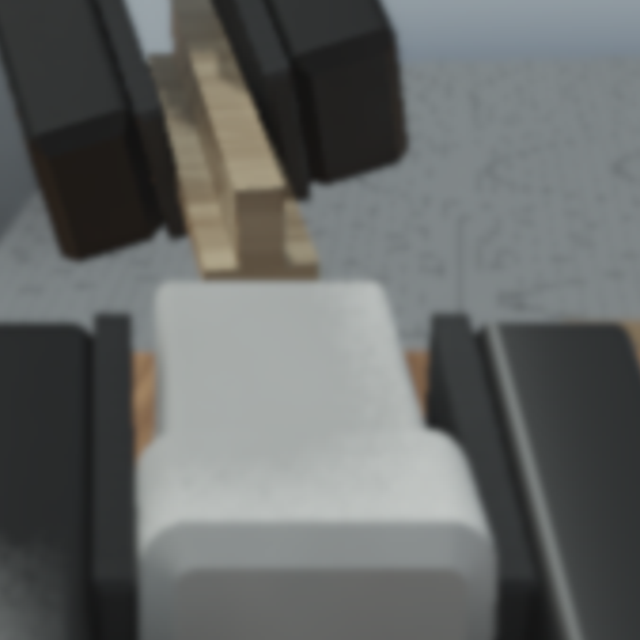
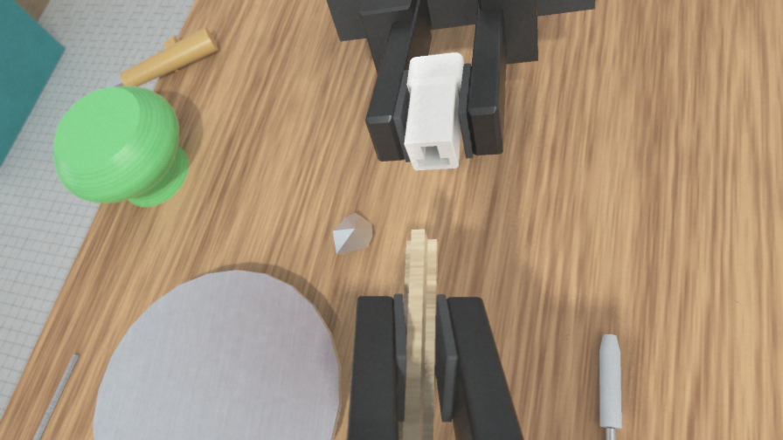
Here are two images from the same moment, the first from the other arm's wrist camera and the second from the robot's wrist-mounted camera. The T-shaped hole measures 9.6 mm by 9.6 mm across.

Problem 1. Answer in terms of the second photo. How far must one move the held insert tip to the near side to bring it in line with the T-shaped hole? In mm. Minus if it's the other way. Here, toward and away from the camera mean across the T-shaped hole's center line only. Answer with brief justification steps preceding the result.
The second photo: tip at (420, 236), T-shaped hole at (431, 156)
The first photo: tip at (261, 243), T-shaped hole at (268, 385)
Let g be the gap along the axis, d the offset away from the second photo's camera, and s the offset to the right in the second photo
s ≈ -1.0 mm
In the second photo it looks 22.1 mm out along the axis: 0.8 g + 0.6 d = 22.1
In the first photo it looks 10.2 mm out along the axis: 0.43 g - 0.9 d - 0.08 s = 10.2
Solving: g = 26.5 mm, d = 1.4 mm
Final answer: 1.4
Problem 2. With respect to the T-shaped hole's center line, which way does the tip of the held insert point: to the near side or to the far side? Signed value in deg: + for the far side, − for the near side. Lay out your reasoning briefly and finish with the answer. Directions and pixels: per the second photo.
If it were straight, the held insert would be seen about 62° from end-on
It's seen about 62° from end-on
Its tail end leans 62 - 62 = 0°
Final answer: 0
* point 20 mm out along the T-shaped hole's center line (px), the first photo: (248, 262)
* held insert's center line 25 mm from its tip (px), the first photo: (225, 136)
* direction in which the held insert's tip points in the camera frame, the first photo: [0.05, 0.26, -0.96]
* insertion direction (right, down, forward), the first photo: [0.00, 0.28, -0.96]
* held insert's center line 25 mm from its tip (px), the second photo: (417, 323)
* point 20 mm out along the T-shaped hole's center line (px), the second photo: (426, 213)
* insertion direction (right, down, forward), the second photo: [0.12, -0.86, 0.50]
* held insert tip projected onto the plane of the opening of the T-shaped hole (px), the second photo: (428, 158)
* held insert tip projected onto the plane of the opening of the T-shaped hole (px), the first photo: (289, 401)
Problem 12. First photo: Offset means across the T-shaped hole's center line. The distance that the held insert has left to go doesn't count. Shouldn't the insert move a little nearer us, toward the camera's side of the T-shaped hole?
Yes
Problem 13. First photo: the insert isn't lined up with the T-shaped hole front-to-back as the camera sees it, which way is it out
back, away from the camera
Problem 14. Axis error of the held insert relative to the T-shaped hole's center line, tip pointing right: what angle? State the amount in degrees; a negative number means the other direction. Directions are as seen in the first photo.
3
